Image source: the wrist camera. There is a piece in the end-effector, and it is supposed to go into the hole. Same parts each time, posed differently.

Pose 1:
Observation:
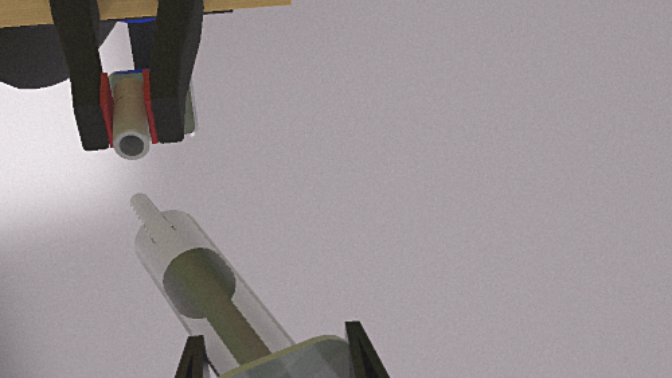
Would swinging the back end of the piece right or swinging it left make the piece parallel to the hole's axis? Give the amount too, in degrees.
Left, 17 deg
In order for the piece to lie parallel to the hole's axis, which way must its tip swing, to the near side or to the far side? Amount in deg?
Near side, 8 deg
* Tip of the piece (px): [139, 201]
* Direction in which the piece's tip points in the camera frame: [-0.51, -0.52, 0.68]

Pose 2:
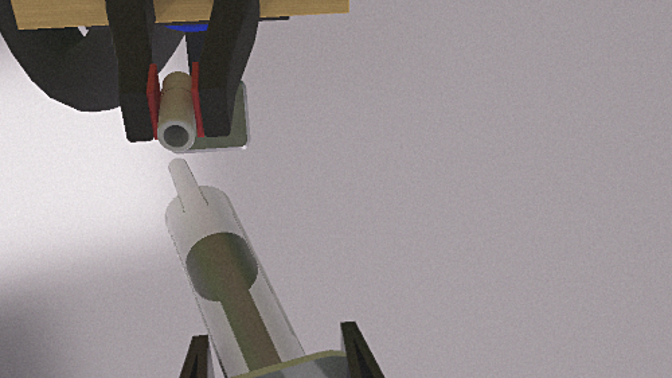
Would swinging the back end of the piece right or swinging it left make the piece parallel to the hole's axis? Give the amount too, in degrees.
Left, 15 deg
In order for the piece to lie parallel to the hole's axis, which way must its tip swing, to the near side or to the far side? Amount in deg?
Far side, 2 deg
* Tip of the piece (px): [177, 166]
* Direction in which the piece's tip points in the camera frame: [-0.39, -0.65, 0.66]

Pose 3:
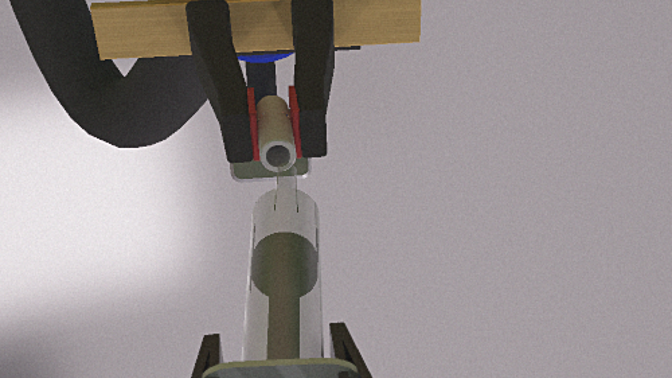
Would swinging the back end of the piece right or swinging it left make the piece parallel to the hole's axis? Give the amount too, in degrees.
Right, 5 deg
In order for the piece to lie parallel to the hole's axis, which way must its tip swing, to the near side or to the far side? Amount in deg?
Far side, 3 deg
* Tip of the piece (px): [287, 170]
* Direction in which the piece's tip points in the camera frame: [-0.06, -0.64, 0.76]

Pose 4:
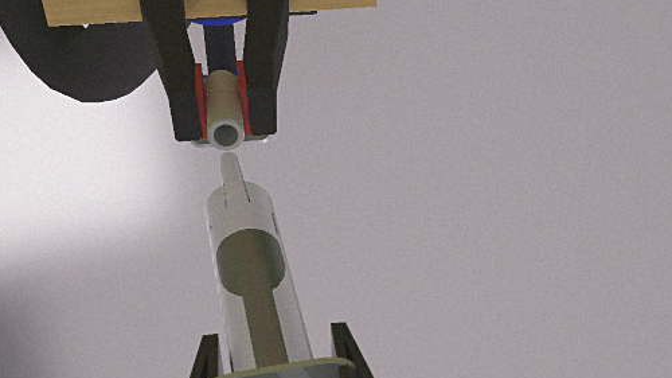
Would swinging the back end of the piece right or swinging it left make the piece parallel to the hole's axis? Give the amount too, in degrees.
Left, 4 deg
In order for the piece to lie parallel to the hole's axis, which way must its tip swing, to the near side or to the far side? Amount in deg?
Far side, 3 deg
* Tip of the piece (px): [228, 159]
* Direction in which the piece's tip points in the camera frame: [-0.24, -0.68, 0.70]
